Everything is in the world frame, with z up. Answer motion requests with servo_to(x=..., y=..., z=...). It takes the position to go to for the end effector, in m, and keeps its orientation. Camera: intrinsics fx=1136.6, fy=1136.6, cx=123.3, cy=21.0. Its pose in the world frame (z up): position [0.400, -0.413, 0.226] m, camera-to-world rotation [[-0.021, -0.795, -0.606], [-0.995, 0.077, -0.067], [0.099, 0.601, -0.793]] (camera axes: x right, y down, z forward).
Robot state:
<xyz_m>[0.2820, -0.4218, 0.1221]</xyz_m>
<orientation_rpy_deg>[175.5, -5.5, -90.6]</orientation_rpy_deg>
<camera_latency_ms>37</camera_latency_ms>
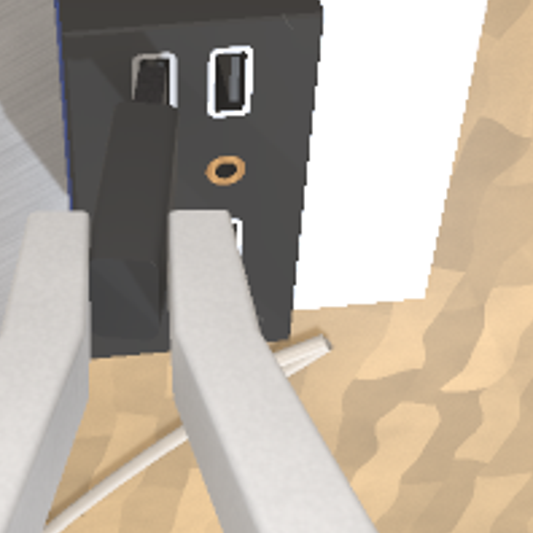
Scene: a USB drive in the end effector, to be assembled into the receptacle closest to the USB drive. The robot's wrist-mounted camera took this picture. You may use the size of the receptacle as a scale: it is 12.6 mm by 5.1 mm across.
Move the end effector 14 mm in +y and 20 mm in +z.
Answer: servo_to(x=0.2820, y=-0.4078, z=0.1421)
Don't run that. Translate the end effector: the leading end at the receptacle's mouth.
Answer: servo_to(x=0.2826, y=-0.4222, z=0.1211)
